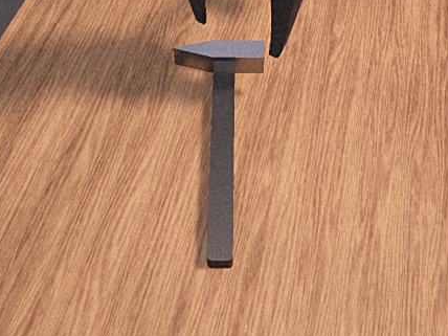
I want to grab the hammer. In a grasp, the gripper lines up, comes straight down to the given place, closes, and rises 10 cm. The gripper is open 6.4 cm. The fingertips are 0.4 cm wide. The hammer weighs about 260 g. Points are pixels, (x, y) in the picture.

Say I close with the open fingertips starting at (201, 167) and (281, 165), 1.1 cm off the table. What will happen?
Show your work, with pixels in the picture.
Way in: clear.
The fingers overlap it by 0.5 cm from their tips.
Width at the pads: 1.8 cm
Once gripped, the pads press on it about 5° from head-on.
Weight: about 260 g
Center of mass: (227, 68), 10.5 cm horizontally from the middle of where it's gripped
That's more twist than the pads can resist.
Answer: It swings in the fingers, since they grip too far from its center of mass.
